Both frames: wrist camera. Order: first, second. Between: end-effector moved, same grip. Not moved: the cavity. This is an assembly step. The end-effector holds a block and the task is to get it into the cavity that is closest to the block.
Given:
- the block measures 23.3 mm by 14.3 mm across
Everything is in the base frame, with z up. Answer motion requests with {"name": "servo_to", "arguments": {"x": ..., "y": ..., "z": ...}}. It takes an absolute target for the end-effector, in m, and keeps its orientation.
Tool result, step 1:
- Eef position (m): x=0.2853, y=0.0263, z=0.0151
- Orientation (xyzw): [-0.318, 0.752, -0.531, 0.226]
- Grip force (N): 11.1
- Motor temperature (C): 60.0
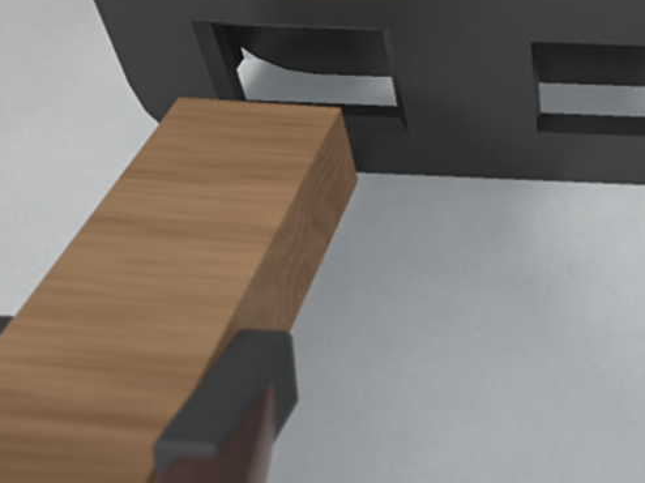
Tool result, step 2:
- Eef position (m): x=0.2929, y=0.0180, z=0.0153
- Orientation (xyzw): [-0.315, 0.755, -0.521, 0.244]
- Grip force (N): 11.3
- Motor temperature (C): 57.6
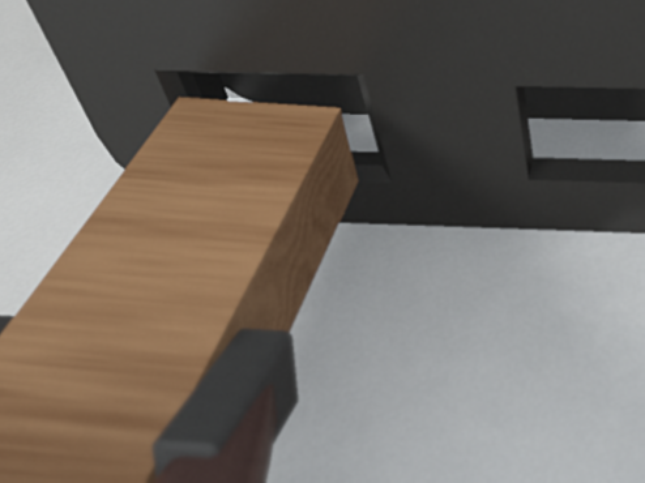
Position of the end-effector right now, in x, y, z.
x=0.2929, y=0.0180, z=0.0153
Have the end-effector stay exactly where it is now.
{"name": "servo_to", "arguments": {"x": 0.2929, "y": 0.0180, "z": 0.0153}}
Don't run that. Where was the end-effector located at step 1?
x=0.2853, y=0.0263, z=0.0151
